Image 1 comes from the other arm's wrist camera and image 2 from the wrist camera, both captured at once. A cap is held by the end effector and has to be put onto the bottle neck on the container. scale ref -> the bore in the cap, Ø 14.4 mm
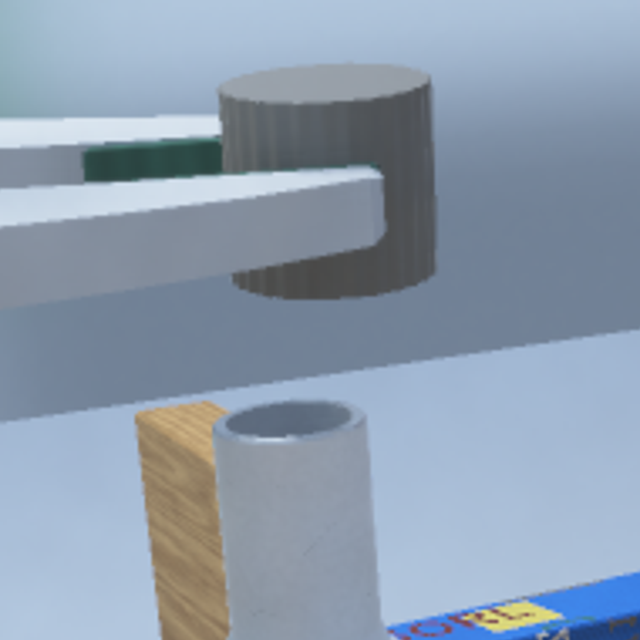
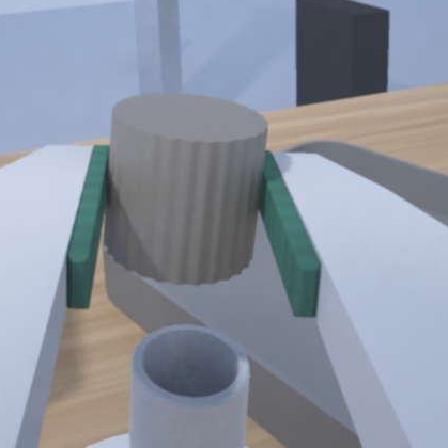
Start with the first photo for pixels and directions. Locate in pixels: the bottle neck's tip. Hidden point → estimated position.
x=289, y=419
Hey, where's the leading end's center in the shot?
x=333, y=272
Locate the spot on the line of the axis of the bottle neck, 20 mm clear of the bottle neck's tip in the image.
x=270, y=190
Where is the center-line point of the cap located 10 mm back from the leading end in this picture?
x=328, y=156
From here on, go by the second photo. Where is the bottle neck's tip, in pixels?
x=190, y=360
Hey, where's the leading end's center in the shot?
x=177, y=243
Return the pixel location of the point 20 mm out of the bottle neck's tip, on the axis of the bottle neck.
x=198, y=202
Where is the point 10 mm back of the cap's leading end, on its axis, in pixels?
x=185, y=164
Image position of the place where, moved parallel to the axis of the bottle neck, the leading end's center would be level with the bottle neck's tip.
x=173, y=332
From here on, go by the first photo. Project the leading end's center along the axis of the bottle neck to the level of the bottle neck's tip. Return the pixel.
x=344, y=409
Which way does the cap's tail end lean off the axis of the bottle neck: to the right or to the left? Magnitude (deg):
Right, 1 deg
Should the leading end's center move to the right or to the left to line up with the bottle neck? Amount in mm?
Left, 4.9 mm
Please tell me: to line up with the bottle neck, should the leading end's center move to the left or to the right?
Left
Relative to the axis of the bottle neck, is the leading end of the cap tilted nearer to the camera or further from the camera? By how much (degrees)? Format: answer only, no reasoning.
Further, 3 deg
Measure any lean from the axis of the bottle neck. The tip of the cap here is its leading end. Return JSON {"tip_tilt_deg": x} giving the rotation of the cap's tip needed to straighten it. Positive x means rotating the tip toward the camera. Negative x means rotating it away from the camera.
{"tip_tilt_deg": 3}
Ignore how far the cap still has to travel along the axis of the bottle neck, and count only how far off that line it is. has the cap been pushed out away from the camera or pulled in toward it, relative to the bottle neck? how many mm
pushed out away from the camera, 1.8 mm
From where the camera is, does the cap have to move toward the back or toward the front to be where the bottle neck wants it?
front
